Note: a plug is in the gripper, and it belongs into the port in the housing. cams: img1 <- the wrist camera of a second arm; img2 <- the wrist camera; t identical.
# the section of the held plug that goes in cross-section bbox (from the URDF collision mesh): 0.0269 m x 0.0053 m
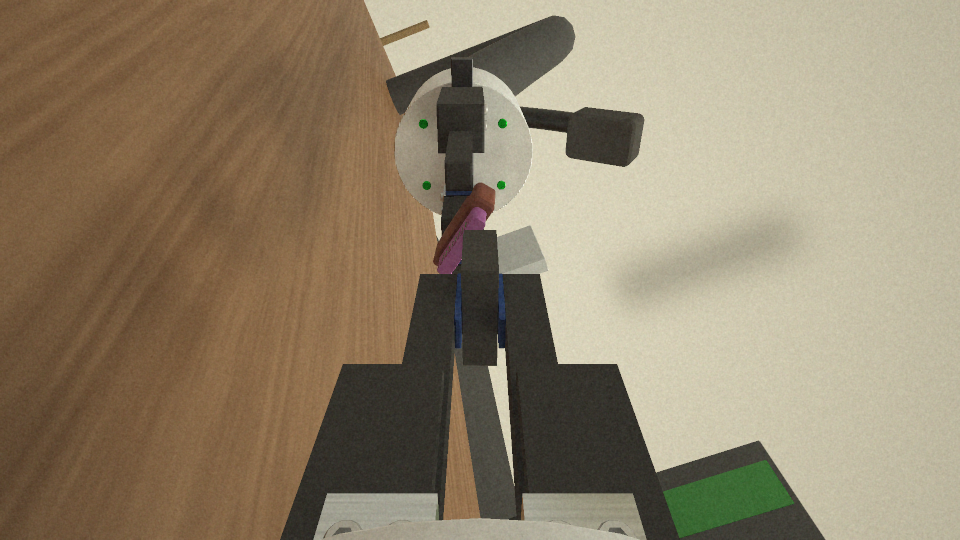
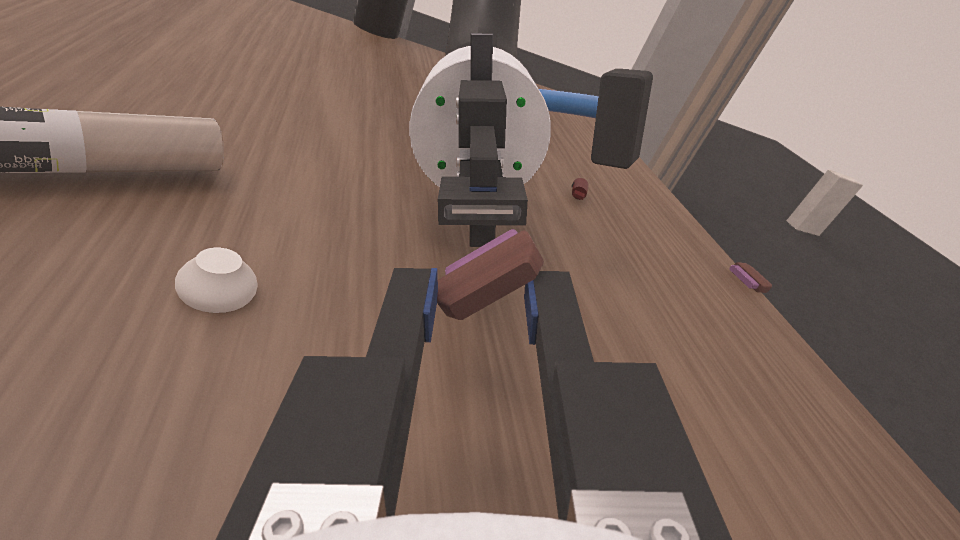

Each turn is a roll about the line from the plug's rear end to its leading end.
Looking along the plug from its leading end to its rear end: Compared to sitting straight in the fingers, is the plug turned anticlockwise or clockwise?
Clockwise
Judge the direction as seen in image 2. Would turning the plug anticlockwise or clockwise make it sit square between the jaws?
Clockwise
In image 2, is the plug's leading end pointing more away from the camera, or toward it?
Away
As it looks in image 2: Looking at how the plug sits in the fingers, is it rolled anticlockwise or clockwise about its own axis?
Anticlockwise
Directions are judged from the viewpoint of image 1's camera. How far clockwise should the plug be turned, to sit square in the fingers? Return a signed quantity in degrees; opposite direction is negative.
-31.3
